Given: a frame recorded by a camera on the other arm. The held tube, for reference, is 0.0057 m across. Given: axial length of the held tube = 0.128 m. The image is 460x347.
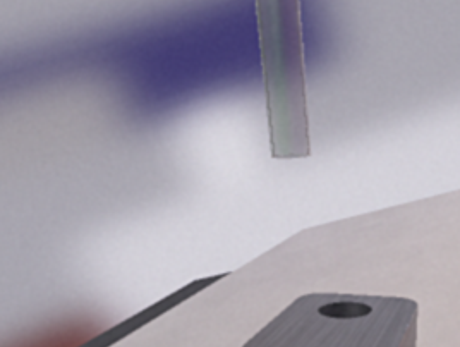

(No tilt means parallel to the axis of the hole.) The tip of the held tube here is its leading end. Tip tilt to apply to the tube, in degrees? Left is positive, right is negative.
+2°

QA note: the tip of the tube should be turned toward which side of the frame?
Left

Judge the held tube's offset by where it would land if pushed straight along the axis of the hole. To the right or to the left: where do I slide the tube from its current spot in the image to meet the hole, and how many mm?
To the right, 7.2 mm

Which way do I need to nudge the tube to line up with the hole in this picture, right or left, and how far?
Right, 7.2 mm

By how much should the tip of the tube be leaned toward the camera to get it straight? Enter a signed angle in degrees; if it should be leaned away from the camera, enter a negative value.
-9°

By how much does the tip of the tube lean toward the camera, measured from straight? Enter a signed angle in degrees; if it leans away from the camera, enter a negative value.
9°
